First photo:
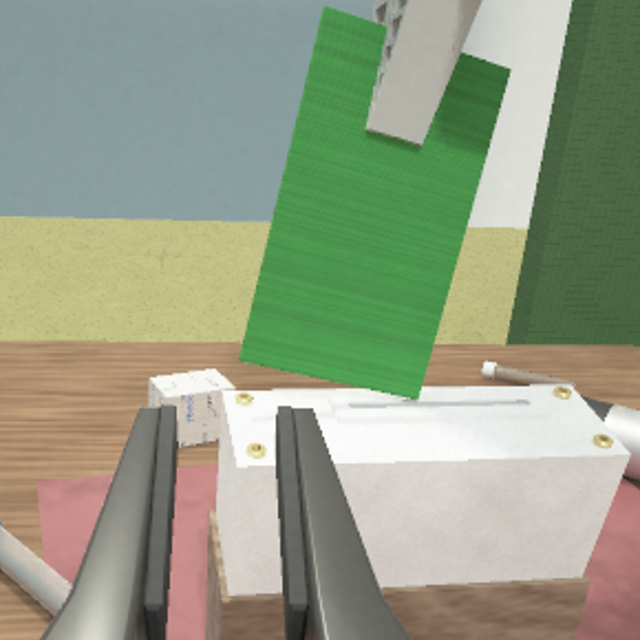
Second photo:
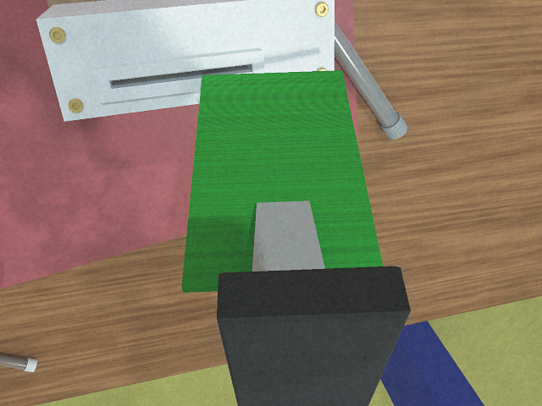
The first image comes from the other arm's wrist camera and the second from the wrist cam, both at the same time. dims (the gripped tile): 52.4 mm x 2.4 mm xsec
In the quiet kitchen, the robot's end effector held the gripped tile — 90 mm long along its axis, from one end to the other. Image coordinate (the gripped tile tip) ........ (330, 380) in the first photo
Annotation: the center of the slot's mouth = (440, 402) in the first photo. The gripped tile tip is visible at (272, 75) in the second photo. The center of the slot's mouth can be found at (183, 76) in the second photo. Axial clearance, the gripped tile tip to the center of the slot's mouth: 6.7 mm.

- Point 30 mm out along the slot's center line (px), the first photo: (463, 306)
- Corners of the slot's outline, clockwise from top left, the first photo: (348, 401), (527, 398), (531, 403), (350, 407)
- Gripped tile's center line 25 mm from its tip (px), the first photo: (353, 290)
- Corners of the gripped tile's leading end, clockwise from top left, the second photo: (202, 74), (342, 69), (341, 75), (202, 80)
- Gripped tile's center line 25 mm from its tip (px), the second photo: (274, 119)
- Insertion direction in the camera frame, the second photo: [-0.26, -0.45, 0.85]
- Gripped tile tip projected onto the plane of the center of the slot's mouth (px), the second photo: (267, 71)
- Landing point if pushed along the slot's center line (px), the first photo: (327, 401)

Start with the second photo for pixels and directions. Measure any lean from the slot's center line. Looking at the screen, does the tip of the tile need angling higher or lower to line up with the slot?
Lower

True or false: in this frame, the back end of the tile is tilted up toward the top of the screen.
False

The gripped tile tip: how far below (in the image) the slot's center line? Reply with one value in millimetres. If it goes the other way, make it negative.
-0.1

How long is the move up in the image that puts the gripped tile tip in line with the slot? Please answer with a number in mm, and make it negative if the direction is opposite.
-0.1

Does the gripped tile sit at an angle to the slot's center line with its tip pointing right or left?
Right

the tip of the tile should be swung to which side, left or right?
left

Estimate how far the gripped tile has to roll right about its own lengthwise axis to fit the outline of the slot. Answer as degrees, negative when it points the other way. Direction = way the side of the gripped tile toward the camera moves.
+1

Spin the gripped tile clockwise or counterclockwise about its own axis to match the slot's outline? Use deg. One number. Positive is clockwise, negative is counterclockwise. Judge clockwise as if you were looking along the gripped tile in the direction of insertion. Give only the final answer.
+1
